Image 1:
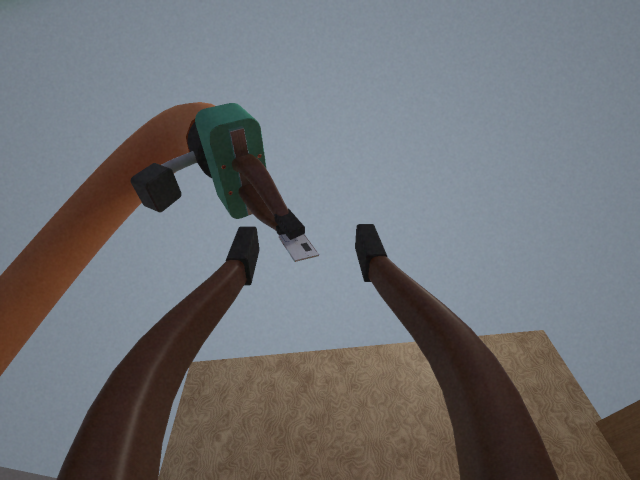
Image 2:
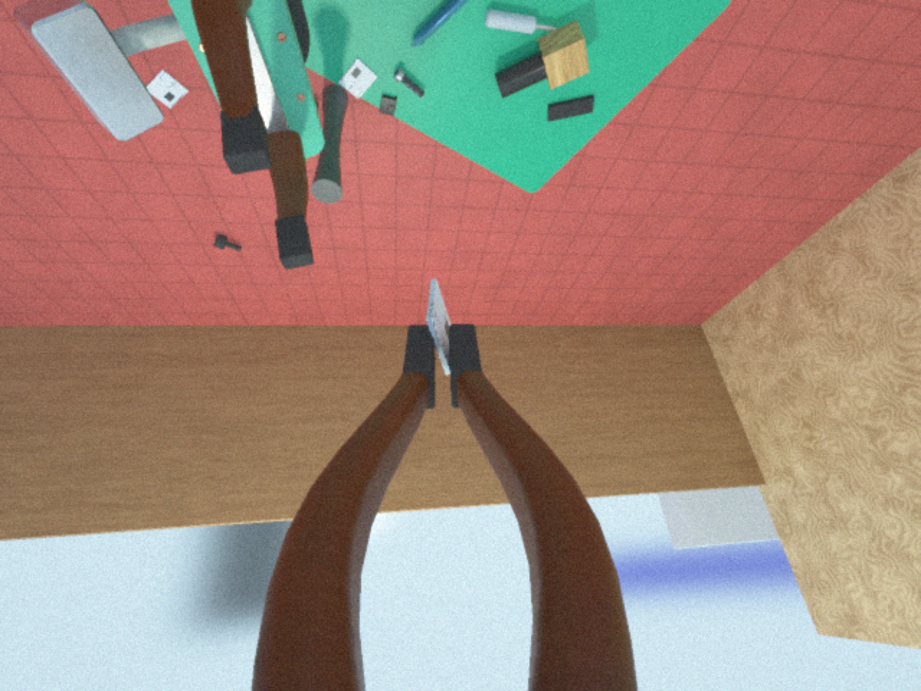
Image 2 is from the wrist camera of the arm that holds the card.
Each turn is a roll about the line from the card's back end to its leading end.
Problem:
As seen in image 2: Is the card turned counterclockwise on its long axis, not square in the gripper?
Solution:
yes
